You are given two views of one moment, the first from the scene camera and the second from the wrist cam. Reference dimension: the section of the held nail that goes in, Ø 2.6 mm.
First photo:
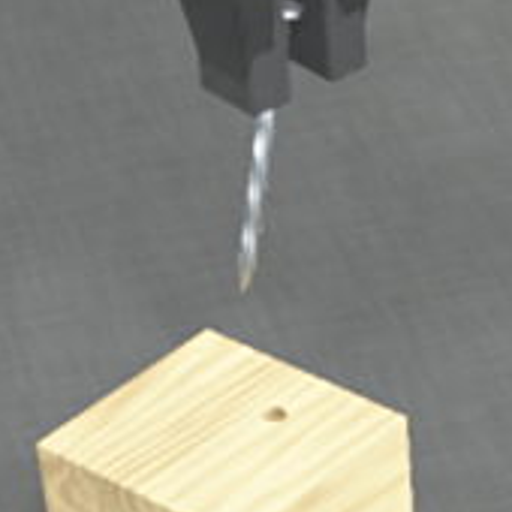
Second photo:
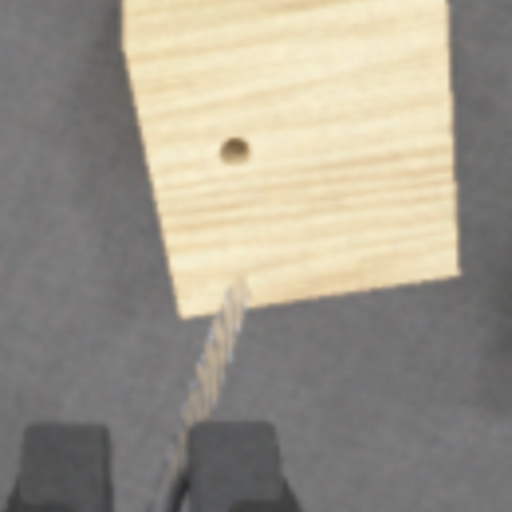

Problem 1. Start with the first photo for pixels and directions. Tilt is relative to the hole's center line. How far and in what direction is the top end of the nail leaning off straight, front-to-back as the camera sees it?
10° away from the camera

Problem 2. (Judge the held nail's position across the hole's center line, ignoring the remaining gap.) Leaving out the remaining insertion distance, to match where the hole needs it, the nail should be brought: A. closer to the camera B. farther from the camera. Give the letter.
A

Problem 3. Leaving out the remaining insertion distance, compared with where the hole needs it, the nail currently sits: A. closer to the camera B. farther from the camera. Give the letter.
B

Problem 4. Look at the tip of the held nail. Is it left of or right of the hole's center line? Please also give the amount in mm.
left, 3 mm

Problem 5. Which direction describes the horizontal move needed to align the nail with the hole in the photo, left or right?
Right

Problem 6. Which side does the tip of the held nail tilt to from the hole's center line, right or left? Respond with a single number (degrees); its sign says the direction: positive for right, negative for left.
-13
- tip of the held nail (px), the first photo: (243, 290)
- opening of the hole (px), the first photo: (274, 414)
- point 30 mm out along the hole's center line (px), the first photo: (258, 239)
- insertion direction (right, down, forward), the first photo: [0.07, 0.76, 0.65]
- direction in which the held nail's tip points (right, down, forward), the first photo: [-0.14, 0.86, 0.49]
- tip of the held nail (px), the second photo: (244, 273)
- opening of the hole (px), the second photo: (235, 152)
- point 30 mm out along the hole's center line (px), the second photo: (261, 290)
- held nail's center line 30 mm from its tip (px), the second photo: (179, 464)
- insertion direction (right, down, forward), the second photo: [0.02, -0.50, 0.87]
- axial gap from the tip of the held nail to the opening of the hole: 19 mm
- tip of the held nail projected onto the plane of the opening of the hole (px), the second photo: (230, 190)
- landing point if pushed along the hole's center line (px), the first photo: (254, 398)

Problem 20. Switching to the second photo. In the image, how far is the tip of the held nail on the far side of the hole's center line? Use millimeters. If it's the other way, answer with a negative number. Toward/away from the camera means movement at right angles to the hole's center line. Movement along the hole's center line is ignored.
+5
